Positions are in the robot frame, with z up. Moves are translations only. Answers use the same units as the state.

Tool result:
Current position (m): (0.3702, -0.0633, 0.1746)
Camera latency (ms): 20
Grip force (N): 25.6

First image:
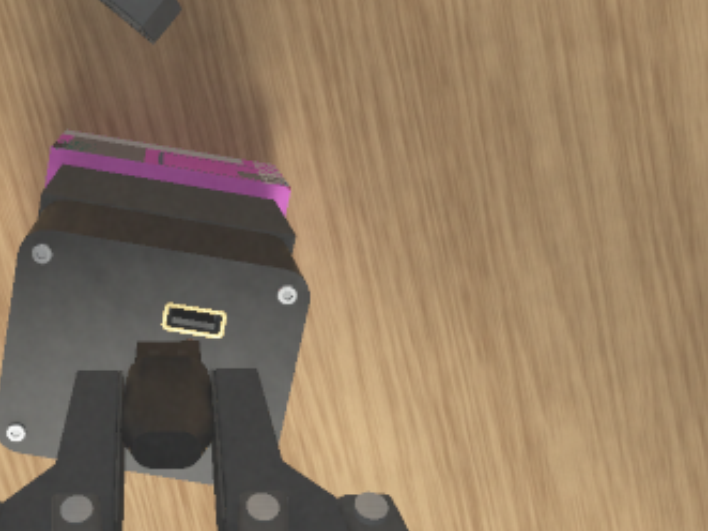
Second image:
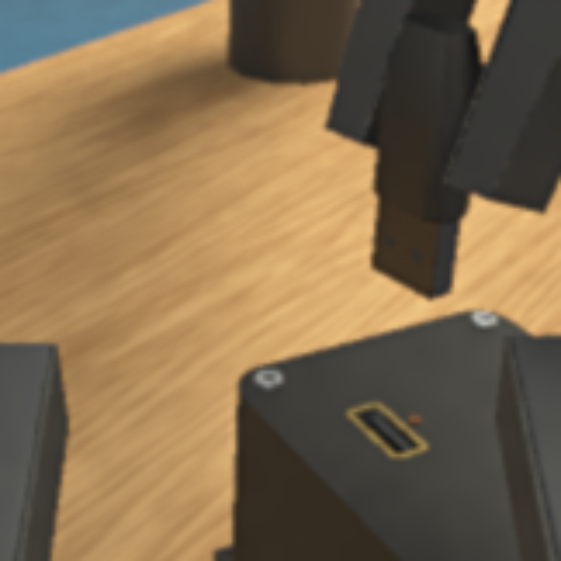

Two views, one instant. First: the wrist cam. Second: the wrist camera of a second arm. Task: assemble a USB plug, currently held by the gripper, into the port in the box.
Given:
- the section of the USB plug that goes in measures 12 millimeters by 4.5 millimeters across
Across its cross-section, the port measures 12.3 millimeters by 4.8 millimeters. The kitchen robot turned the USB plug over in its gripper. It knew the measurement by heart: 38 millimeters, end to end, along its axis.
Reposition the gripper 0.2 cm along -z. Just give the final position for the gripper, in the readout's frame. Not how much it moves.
(0.3702, -0.0633, 0.1726)
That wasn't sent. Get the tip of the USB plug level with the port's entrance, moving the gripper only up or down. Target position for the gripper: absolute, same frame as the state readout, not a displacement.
(0.3702, -0.0633, 0.1453)
